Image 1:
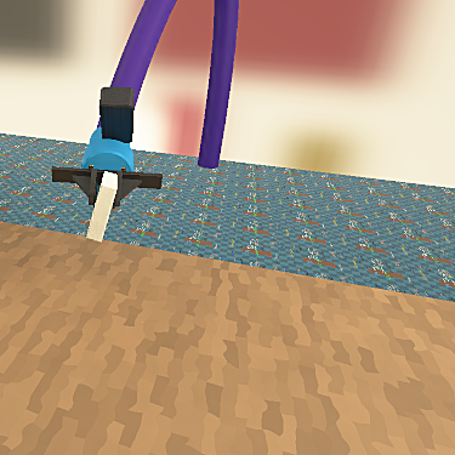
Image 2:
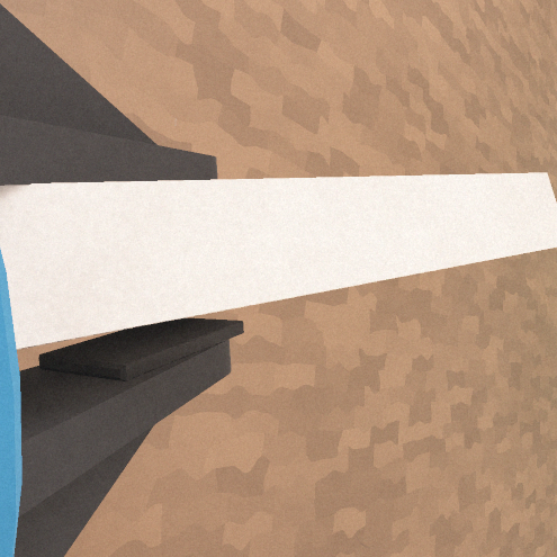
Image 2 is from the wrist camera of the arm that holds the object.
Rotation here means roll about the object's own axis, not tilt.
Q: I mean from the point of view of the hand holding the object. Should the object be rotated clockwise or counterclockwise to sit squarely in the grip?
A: clockwise
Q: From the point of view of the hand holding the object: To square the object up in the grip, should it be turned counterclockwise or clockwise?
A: clockwise
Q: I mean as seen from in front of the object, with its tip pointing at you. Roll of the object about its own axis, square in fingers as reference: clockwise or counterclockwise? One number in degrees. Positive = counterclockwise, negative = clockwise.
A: -12
